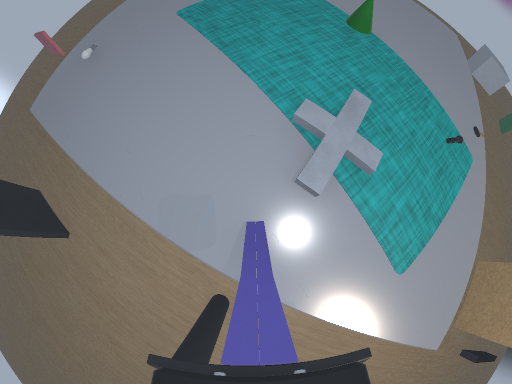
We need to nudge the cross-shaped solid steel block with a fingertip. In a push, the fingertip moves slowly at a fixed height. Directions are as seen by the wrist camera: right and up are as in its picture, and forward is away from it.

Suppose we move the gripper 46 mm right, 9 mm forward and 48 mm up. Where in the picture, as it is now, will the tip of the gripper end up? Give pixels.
(307, 170)

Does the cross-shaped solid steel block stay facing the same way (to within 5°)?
Yes.
